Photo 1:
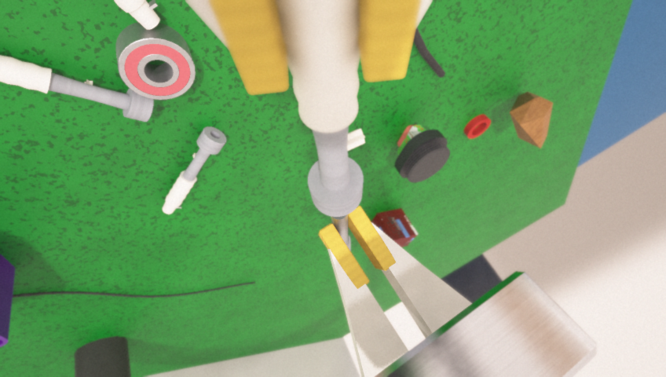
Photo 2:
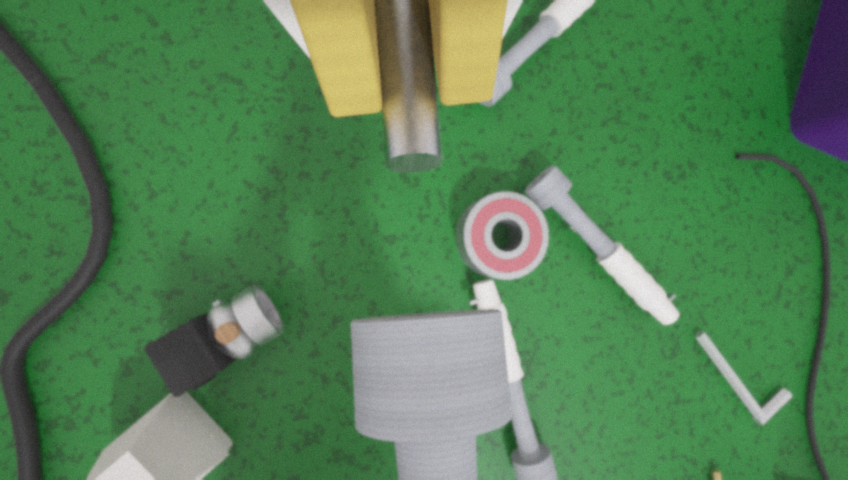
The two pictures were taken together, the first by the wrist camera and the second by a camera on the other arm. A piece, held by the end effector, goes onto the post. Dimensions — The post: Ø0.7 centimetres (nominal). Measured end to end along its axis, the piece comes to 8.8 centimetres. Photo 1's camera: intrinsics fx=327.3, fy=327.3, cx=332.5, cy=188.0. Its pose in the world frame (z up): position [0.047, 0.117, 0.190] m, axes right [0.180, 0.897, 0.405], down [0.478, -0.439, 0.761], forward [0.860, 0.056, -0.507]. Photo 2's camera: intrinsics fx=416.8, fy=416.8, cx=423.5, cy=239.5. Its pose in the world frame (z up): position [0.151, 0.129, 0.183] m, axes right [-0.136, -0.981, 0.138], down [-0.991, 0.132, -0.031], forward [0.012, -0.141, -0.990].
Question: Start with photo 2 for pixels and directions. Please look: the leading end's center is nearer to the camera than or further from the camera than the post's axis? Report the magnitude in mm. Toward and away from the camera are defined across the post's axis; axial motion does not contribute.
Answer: 0.0 mm

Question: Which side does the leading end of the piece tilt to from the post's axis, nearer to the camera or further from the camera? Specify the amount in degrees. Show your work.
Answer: If it were straight, the piece would be seen about 91° from end-on
It's seen about 91° from end-on
Its back end leans 91 - 91 = 0°
Final answer: 0°
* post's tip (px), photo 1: (338, 211)
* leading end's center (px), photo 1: (336, 193)
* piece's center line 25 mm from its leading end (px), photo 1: (333, 156)
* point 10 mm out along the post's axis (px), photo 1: (338, 201)
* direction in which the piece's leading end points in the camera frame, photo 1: [0.05, 0.41, 0.91]
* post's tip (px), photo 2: (413, 163)
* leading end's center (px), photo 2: (426, 314)
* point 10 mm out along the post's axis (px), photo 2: (419, 244)
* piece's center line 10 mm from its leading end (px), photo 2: (432, 405)
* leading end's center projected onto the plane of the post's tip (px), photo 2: (415, 163)
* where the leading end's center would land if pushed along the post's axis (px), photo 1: (338, 211)
